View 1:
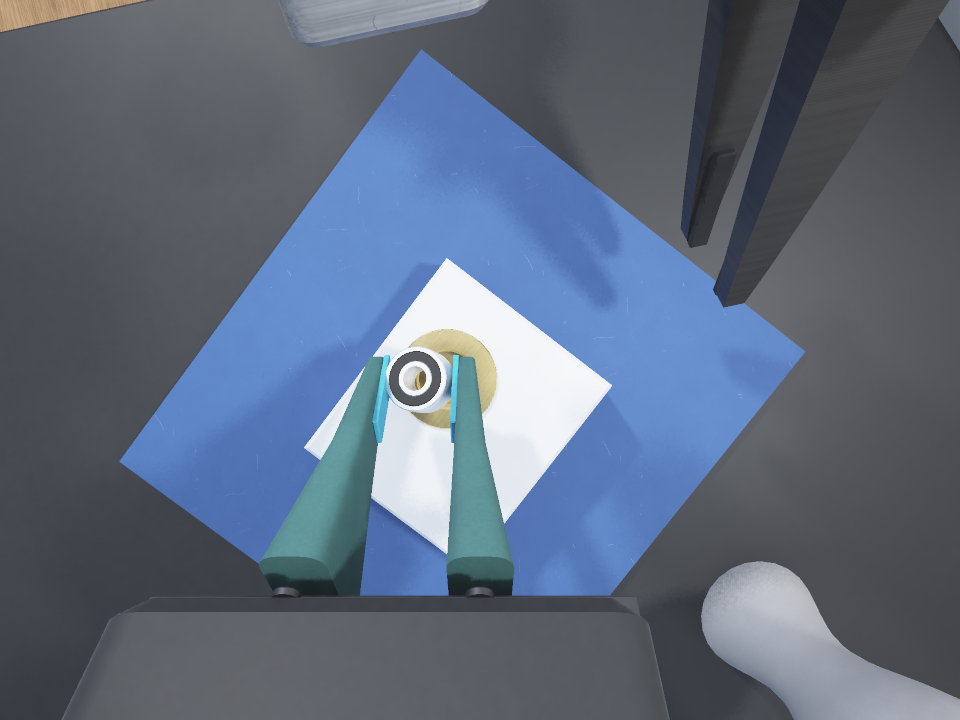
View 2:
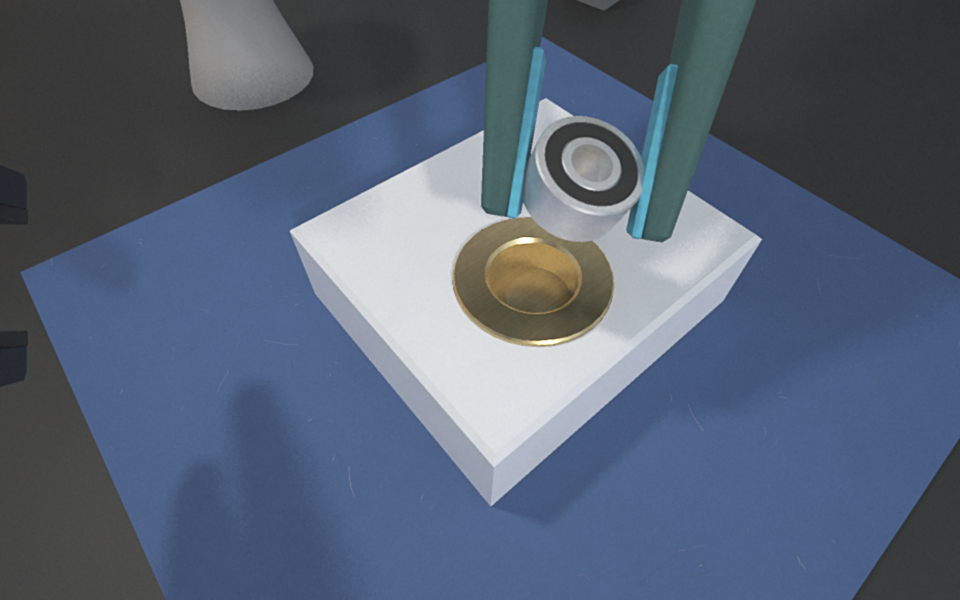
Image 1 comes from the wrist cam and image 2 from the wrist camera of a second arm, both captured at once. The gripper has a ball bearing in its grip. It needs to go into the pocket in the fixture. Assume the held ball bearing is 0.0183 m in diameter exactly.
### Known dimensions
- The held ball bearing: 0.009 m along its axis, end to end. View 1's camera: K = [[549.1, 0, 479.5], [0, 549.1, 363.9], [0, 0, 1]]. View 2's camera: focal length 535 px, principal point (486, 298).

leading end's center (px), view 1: (425, 381)
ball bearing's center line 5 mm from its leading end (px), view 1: (419, 380)
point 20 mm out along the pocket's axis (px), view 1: (442, 385)
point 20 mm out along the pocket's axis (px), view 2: (542, 204)
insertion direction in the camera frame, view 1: [0.00, -0.06, 1.00]
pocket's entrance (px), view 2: (533, 273)
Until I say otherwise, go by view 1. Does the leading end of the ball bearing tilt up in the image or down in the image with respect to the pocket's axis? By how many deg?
down, 11.6°
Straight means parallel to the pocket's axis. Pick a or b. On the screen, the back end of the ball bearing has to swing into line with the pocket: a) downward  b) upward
a
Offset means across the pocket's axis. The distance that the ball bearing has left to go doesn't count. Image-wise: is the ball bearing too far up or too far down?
Too far up
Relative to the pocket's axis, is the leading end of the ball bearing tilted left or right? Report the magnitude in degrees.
right, 14.3°
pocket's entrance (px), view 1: (446, 379)
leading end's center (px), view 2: (571, 193)
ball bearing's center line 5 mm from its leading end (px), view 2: (582, 177)
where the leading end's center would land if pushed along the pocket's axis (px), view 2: (554, 283)
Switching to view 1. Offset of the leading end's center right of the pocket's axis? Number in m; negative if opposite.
-0.0047
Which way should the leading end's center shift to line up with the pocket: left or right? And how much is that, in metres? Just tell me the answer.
right, 0.0047 m
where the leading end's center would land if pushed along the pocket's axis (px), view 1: (433, 374)
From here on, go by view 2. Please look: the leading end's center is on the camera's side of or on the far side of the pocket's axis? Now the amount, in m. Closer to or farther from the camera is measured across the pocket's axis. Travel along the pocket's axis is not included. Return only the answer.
camera's side, 0.0016 m
